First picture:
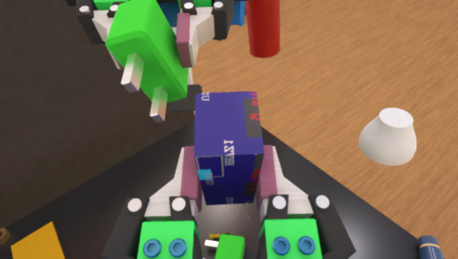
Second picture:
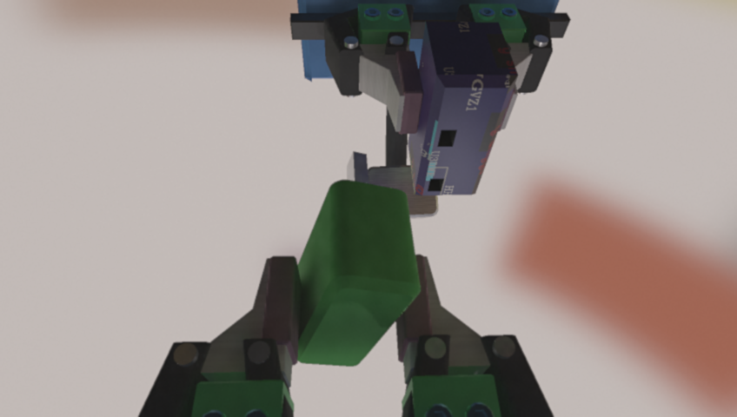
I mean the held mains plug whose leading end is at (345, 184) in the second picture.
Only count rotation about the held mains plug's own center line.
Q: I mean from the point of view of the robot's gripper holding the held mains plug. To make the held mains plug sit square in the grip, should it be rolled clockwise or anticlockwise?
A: Anticlockwise
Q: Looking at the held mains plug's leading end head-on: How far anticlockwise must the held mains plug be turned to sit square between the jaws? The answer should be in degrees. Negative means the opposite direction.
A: -17
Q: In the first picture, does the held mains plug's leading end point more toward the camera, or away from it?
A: Toward
